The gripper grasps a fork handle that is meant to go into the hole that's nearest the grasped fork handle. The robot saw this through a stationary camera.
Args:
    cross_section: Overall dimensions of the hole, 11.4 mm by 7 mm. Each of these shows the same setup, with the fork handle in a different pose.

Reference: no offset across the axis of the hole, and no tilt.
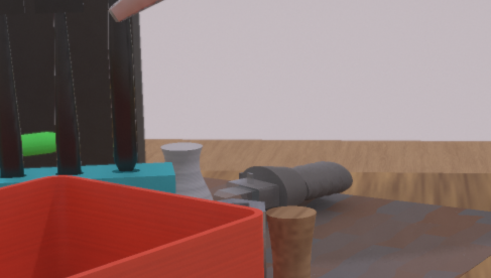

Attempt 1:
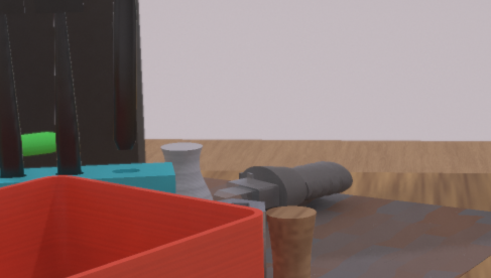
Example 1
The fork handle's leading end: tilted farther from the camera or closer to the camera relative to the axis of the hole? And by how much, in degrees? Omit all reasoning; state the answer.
3° closer
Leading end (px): (124, 149)
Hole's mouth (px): (126, 170)

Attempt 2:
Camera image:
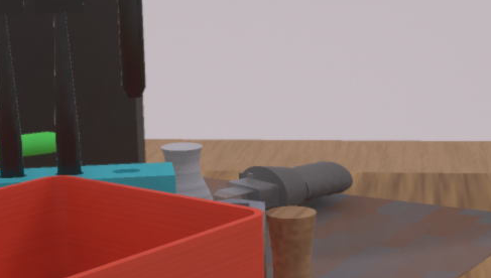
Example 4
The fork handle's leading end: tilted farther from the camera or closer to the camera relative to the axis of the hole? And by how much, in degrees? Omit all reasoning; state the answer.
0°
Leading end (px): (134, 97)
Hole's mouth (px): (126, 170)

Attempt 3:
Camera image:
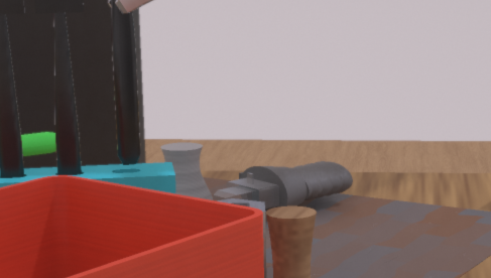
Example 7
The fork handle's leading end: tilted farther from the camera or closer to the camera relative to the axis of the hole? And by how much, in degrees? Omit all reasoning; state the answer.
4° closer
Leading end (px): (129, 164)
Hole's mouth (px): (126, 170)

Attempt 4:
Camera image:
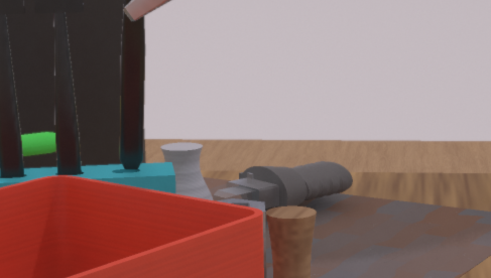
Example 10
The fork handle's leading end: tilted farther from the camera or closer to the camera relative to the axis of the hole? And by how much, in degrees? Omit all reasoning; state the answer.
8° farther
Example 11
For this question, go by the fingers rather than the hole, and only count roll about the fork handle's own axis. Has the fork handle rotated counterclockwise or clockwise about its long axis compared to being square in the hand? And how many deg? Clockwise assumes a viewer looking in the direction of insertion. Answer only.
1° counterclockwise
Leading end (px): (131, 168)
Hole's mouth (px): (126, 170)

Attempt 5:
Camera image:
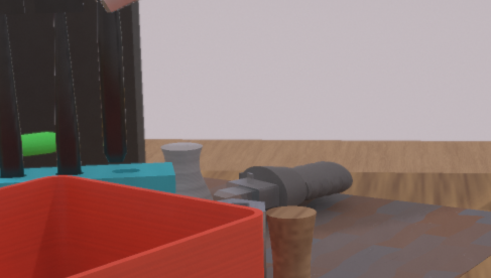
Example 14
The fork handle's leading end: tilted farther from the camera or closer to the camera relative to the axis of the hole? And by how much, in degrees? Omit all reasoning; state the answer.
0°
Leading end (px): (115, 161)
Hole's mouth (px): (126, 170)
